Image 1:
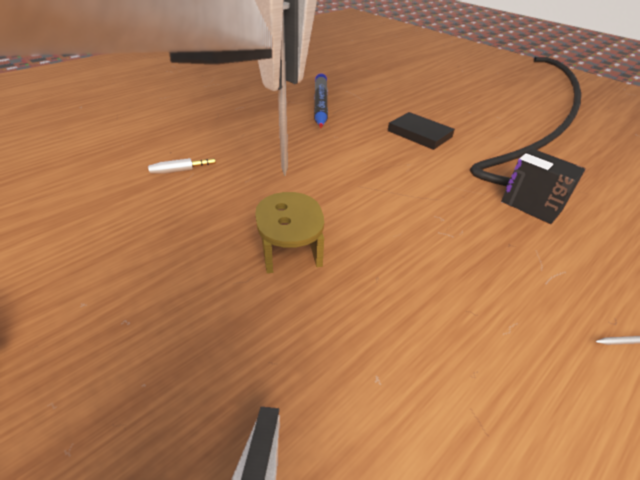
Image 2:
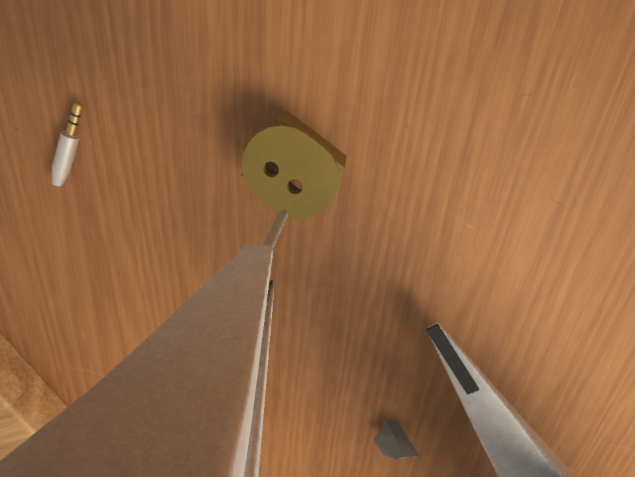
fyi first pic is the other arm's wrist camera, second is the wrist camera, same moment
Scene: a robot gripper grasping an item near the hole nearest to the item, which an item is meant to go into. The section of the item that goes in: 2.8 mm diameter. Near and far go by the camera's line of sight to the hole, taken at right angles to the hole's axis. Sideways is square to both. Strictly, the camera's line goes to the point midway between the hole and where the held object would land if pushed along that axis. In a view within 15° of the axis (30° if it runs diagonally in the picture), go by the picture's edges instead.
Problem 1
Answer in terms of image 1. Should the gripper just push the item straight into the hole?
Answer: Yes. It's lined up and straight, so push it straight in.

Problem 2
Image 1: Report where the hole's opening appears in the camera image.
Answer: (284, 221)

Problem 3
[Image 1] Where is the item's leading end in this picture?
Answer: (284, 175)

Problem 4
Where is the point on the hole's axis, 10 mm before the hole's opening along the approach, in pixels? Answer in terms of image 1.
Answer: (284, 202)

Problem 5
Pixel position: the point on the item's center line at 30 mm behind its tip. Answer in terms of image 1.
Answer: (282, 102)

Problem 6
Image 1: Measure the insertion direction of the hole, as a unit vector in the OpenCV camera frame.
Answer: [-0.03, 0.74, 0.67]

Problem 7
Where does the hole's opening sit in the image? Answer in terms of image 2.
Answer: (294, 186)

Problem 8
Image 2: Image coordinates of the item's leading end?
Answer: (285, 209)

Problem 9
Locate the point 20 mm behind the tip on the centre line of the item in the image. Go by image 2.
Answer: (272, 237)

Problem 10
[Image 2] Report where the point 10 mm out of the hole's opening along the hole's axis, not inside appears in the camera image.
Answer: (290, 196)

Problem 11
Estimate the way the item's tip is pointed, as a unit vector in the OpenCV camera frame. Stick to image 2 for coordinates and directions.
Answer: [0.10, -0.43, 0.90]

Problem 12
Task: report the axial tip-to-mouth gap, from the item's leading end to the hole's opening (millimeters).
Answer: 23.2 mm

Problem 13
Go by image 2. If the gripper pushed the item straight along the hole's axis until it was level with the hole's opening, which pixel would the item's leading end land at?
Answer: (296, 185)

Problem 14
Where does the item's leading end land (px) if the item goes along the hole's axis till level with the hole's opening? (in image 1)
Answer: (286, 221)
